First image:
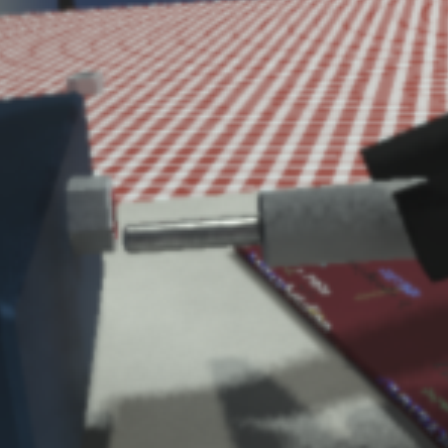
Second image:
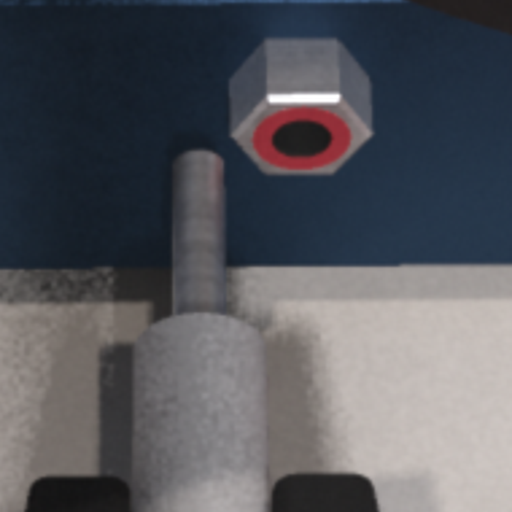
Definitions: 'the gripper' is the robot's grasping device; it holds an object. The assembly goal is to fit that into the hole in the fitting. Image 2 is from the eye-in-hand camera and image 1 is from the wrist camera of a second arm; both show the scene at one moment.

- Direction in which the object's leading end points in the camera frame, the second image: [0.00, -0.85, 0.53]
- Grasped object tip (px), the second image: (198, 160)
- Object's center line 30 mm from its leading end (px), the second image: (201, 490)
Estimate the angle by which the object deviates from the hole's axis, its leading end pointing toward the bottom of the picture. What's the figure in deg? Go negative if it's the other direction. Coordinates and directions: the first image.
0.0
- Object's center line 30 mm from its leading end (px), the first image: (359, 222)
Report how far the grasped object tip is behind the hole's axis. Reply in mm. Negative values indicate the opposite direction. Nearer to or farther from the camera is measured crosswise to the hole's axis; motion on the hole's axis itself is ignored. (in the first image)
-7
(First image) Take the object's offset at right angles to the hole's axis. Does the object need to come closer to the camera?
No.
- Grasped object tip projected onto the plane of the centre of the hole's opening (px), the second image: (198, 145)
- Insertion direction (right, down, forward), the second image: [0.00, -0.85, 0.53]
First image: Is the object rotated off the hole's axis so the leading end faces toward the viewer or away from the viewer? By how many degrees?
0.0 deg
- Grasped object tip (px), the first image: (123, 239)
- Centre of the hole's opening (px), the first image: (114, 213)
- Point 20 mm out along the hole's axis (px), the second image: (309, 350)
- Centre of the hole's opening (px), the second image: (301, 138)
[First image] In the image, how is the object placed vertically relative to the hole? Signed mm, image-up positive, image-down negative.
-4 mm
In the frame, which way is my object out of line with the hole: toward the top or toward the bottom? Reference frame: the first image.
bottom
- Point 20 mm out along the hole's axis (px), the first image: (258, 202)
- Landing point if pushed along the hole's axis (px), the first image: (112, 240)
